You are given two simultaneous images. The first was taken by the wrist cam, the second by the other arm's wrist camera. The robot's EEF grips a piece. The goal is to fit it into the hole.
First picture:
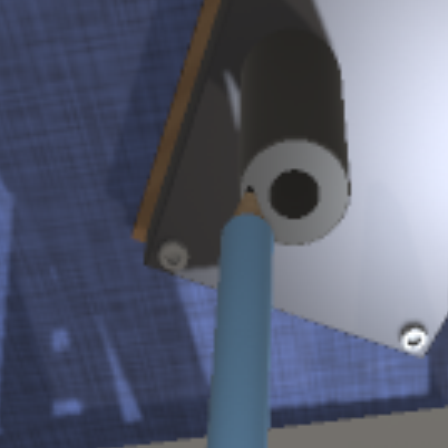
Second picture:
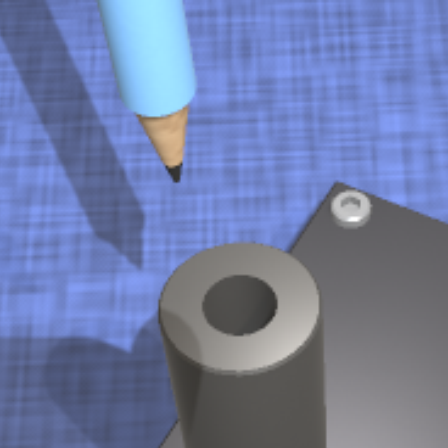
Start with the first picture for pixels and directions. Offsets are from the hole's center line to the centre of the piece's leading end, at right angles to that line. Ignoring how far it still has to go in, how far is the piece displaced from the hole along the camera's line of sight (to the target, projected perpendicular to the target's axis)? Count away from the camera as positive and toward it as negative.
-8 mm
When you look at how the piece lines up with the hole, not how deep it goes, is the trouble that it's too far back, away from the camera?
No
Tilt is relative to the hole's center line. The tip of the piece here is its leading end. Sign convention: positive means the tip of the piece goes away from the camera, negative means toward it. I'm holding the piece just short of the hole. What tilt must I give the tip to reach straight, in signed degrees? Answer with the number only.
2
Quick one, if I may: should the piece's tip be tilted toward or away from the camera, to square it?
Away
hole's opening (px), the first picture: [294, 194]
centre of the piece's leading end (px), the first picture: [250, 187]
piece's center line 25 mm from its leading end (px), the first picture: [245, 280]
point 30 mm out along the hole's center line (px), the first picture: [297, 296]
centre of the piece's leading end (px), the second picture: [176, 179]
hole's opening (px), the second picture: [239, 305]
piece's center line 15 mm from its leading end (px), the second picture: [156, 81]
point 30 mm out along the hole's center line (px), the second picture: [218, 116]
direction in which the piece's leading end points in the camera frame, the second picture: [0.05, 0.42, 0.91]
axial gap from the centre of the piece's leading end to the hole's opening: 12 mm
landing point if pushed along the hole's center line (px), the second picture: [187, 247]
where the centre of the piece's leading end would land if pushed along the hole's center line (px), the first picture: [250, 149]
